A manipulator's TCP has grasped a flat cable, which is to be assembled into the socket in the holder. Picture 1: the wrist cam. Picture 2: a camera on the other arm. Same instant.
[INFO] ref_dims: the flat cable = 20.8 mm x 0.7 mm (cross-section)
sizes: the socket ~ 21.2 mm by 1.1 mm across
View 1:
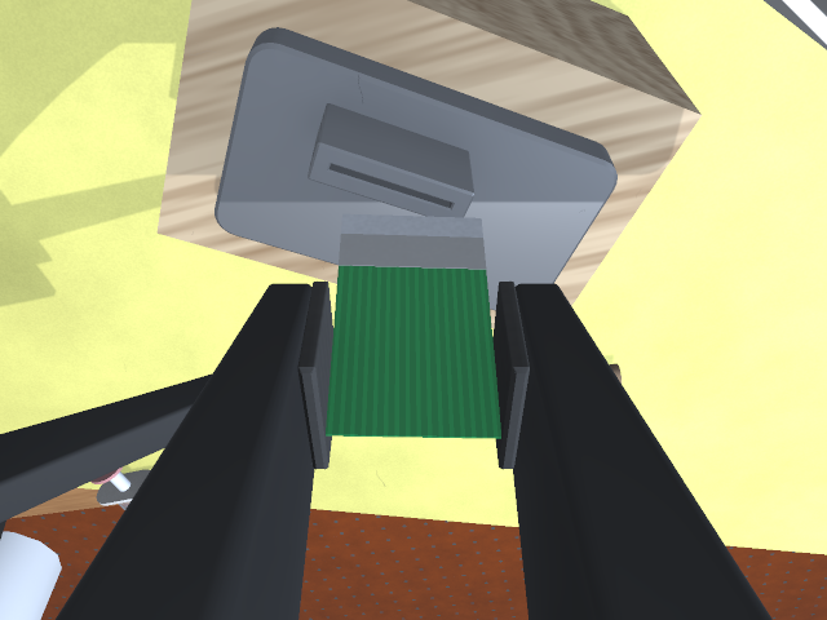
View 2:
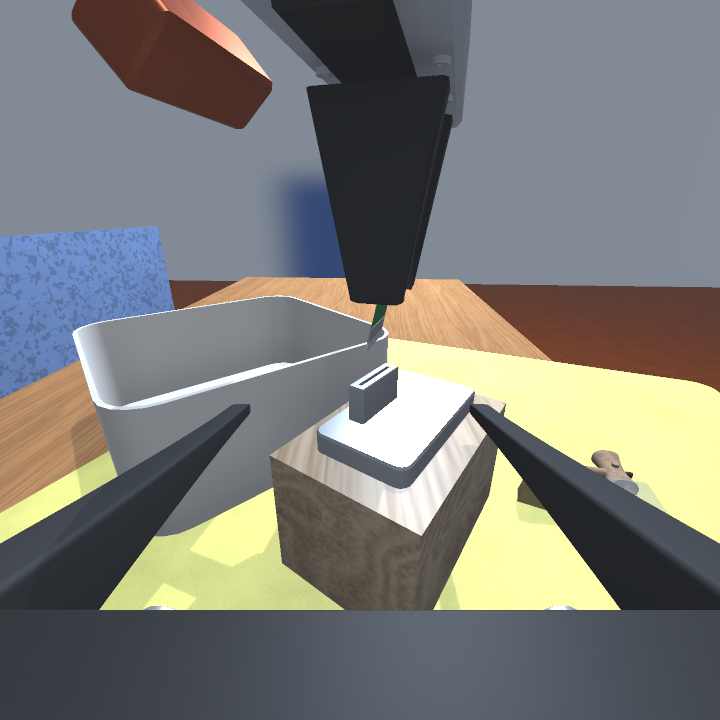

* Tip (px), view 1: (412, 217)
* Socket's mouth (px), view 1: (391, 187)
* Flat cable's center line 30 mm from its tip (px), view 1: (413, 392)
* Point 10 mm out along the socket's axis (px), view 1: (390, 220)
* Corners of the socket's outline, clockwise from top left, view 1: (330, 164), (452, 203), (450, 209), (328, 170)
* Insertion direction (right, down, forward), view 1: [0.00, -0.65, 0.76]
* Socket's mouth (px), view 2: (375, 375)
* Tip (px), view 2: (372, 344)
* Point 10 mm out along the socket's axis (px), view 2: (375, 352)
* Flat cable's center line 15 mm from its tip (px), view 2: (381, 309)
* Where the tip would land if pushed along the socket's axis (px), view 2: (372, 371)
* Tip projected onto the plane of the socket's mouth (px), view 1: (412, 176)

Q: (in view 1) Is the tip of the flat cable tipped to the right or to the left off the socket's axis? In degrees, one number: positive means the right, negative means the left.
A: -1

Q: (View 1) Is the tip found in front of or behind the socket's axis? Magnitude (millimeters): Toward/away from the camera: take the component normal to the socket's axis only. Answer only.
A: In front, 2.1 mm

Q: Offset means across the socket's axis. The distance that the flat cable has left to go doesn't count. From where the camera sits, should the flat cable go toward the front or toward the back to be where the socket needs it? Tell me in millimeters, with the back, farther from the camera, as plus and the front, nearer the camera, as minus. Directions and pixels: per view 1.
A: +2.1 mm

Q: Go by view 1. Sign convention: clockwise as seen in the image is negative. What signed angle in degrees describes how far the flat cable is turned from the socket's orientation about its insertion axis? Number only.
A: 17

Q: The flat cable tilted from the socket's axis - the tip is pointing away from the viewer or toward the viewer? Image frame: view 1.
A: Toward

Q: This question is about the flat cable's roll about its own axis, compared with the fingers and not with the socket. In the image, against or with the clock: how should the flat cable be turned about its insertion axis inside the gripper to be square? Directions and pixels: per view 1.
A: against the clock

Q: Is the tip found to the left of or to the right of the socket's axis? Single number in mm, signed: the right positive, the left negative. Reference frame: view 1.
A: 3.3

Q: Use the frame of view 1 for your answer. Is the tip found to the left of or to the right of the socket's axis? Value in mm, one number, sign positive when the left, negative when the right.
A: -3.3

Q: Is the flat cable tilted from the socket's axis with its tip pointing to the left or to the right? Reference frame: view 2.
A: Left

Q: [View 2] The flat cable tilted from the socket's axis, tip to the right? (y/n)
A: No
